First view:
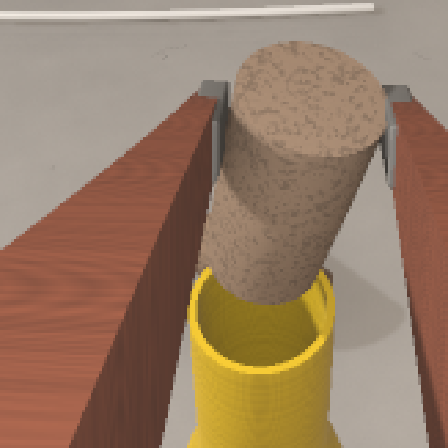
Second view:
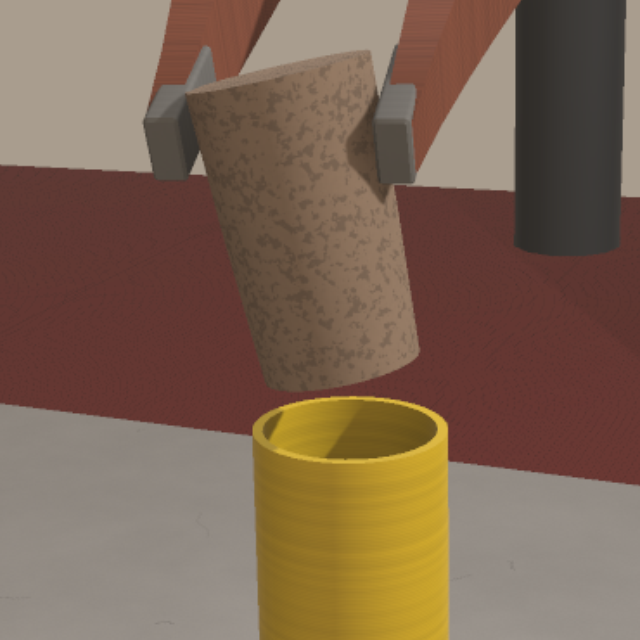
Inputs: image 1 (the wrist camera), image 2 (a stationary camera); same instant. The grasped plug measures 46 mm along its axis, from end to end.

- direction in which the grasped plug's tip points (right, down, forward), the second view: [0.23, 0.96, 0.18]

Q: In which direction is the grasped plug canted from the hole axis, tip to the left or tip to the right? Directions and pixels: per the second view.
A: right
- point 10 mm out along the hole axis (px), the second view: [348, 367]
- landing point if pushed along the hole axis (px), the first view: [263, 287]
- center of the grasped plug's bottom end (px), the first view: [263, 252]
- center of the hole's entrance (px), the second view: [349, 428]

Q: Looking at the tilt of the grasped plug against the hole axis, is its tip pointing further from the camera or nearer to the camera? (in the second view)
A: nearer
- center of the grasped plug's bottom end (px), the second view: [341, 365]
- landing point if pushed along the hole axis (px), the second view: [343, 437]
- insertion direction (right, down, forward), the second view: [0.04, 0.96, 0.26]
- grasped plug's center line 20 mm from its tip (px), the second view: [314, 239]
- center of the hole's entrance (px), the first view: [262, 305]

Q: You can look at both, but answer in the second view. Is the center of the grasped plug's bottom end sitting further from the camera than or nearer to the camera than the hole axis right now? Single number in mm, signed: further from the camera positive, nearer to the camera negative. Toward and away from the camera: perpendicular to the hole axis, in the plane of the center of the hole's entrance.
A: -4.1

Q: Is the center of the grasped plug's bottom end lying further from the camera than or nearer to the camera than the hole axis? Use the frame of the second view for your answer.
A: nearer
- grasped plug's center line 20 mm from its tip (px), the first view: [283, 189]

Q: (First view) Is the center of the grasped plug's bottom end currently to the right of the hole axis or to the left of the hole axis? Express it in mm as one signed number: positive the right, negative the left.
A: 0.4

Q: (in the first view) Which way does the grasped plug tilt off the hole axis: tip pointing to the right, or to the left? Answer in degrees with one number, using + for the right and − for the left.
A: -11.3
